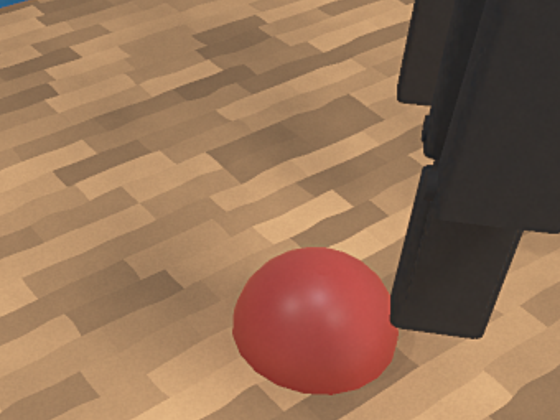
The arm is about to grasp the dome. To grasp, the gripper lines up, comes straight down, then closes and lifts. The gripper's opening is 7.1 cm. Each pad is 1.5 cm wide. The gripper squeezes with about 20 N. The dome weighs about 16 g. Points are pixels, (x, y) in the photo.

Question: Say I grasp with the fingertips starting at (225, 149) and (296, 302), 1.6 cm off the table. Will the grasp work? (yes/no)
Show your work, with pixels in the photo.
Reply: Way in: a finger hits the dome at (325, 279).
Answer: no
